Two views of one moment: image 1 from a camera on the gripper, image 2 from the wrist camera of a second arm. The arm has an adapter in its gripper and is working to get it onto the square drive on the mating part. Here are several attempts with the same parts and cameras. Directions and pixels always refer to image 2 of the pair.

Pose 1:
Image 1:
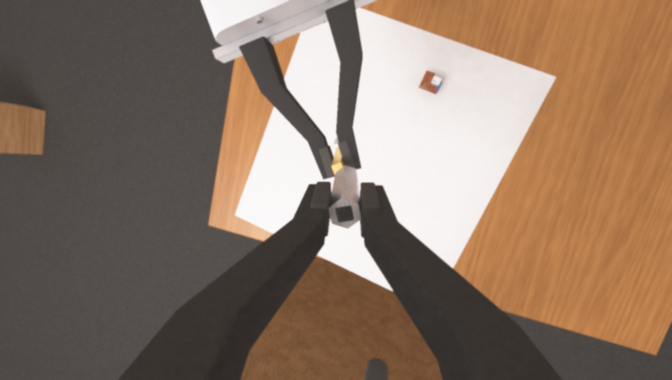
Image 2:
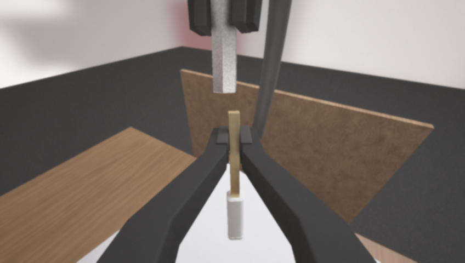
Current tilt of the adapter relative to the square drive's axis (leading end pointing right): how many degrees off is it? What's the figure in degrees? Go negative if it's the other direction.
-1

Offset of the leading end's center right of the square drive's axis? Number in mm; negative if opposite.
-4.8

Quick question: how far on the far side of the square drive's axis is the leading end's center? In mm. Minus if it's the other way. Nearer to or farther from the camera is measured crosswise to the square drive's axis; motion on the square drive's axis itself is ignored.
3.0

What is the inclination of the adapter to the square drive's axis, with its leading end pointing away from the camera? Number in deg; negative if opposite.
-1
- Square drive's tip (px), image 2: (233, 112)
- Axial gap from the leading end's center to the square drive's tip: 11.3 mm

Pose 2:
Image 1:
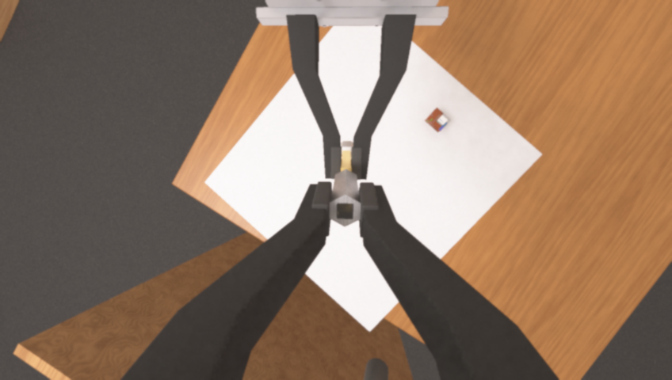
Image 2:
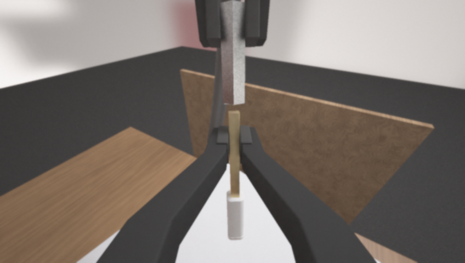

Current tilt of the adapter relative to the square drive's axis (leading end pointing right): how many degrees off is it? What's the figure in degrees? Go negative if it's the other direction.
0

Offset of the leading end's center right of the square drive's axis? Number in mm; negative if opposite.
0.0

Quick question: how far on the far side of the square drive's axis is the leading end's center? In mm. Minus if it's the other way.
3.1

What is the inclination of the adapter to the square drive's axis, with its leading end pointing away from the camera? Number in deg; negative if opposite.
2
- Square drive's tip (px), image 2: (233, 112)
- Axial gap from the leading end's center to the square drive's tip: 5.1 mm
